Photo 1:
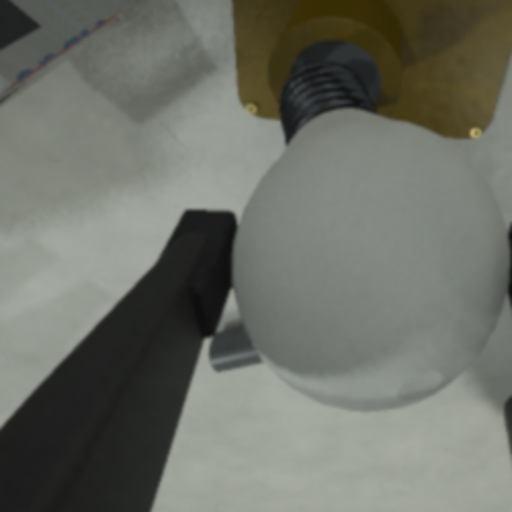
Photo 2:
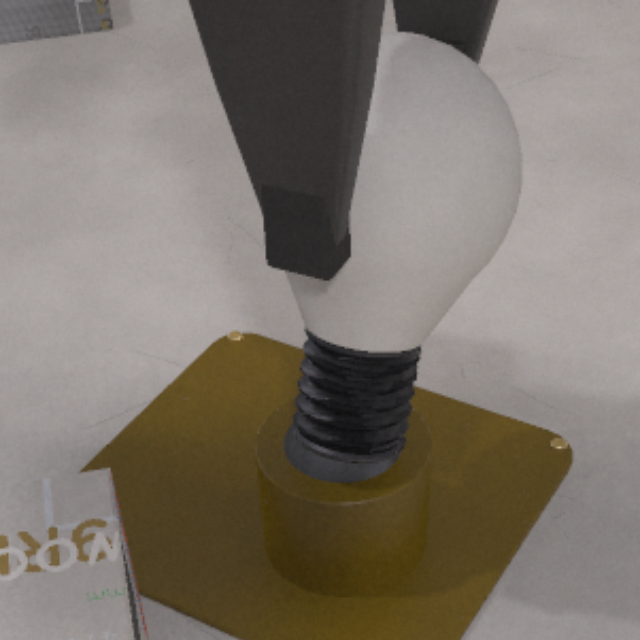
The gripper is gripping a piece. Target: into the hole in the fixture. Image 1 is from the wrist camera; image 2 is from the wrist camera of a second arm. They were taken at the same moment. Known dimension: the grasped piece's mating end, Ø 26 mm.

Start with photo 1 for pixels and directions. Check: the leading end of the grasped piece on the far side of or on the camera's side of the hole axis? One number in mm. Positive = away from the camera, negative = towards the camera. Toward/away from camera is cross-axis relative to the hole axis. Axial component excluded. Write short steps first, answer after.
Photo 1: leading end at (322, 97), hole at (335, 81)
Photo 2: leading end at (348, 438), hole at (343, 441)
Let g be the gap along the axis, d the offset away from photo 1's camera, and s the offset to the right in photo 1
s ≈ -2.7 mm
In photo 1 it looks 5.5 mm out along the axis: 0.5 g + 0.87 d + 0.02 s = 5.5
In photo 2 it looks 0.7 mm out along the axis: 0.75 g - 0.42 d + 0.51 s = 0.7
Solving: g = 4.8 mm, d = 3.6 mm
Final answer: 3.6

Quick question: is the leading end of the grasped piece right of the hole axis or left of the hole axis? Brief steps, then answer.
Leading end at (322, 97), hole at (335, 81)
Gap along the axis ≈ 4.7 mm
Pushed straight in, it lands at (324, 89)
Its miss has a component of 9.0 px left
Scale that way ≈ 3.36 px/mm
Offset = 9.0 / 3.36 = 2.7 mm
Final answer: Left

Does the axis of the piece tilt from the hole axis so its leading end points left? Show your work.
Leading end at (322, 97)
50 mm back along its center line: (365, 223)
If it were straight, that would be at (288, 226)
The difference has a component of 74.4 px right
At about 4.91 px/mm, that's 74.4 / 4.91 = 15.2 mm
Its back end leans asin(15.2 / 50) = 18° that way, so its leading end points left
Final answer: Yes
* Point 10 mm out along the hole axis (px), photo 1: (331, 98)
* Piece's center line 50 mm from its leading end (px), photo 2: (382, 214)
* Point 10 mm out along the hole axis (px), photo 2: (342, 408)
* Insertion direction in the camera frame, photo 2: [0.05, 0.67, 0.74]
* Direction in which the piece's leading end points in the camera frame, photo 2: [-0.11, 0.84, 0.53]
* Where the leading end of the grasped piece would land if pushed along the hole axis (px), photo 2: (348, 454)
